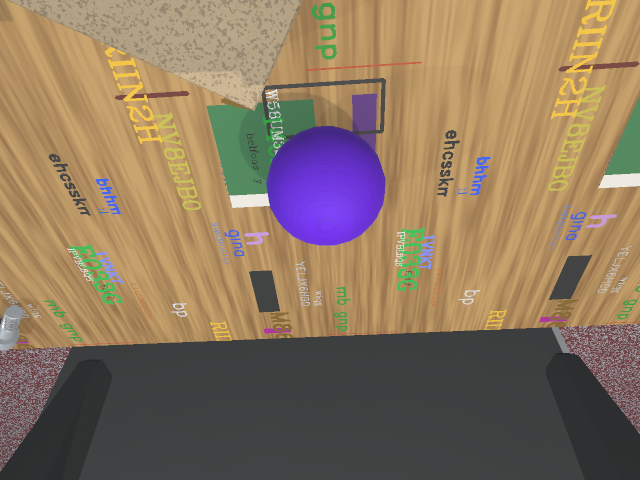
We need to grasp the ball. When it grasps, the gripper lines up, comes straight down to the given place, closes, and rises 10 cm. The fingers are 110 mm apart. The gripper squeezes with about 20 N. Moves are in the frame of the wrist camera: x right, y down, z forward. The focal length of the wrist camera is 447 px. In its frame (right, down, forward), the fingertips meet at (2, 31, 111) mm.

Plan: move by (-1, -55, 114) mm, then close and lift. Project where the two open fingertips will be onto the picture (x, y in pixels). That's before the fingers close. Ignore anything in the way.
(213, 194) and (431, 190)

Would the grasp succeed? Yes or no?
Yes
